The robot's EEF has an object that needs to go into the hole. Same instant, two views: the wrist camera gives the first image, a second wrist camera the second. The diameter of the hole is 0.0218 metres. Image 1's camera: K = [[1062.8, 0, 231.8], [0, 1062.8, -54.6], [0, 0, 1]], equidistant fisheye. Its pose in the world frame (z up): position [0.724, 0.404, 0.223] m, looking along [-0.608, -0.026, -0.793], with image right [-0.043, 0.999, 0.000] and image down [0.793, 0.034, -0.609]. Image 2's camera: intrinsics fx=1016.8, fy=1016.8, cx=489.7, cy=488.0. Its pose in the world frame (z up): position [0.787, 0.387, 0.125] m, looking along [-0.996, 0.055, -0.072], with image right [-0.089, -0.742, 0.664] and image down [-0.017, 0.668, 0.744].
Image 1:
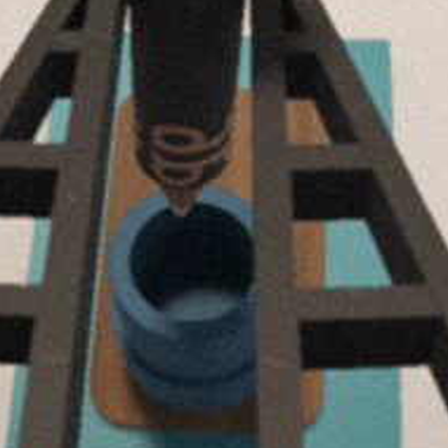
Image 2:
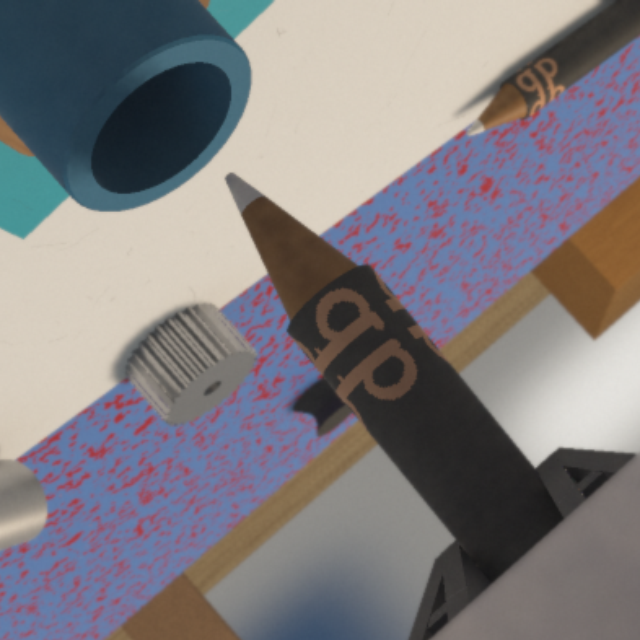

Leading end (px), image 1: (180, 212)
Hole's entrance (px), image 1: (193, 260)
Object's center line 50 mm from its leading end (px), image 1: (186, 30)
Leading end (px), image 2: (229, 175)
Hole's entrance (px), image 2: (163, 130)
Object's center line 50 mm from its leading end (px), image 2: (464, 465)
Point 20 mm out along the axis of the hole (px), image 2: (264, 243)
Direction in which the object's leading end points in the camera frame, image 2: [-0.63, -0.78, -0.01]
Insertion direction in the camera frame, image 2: [-0.66, -0.74, 0.07]
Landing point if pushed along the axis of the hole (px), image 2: (192, 134)
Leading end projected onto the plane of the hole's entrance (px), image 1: (182, 230)

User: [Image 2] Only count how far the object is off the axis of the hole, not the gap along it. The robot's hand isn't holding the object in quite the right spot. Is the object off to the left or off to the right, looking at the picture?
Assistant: It's off to the right.

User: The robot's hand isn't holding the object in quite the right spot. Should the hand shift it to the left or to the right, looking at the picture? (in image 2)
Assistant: It should shift it to the left.

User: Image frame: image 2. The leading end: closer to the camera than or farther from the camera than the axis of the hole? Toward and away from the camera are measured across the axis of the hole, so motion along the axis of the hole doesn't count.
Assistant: Farther

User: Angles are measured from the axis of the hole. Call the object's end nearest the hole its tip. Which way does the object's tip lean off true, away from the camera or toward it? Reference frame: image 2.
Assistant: Toward

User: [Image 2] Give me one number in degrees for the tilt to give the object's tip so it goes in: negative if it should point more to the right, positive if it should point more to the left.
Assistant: +2.7°

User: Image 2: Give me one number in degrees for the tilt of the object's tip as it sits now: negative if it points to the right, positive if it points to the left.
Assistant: -2.7°

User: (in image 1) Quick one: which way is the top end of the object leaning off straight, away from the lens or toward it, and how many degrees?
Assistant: Away from the lens, 3.8°
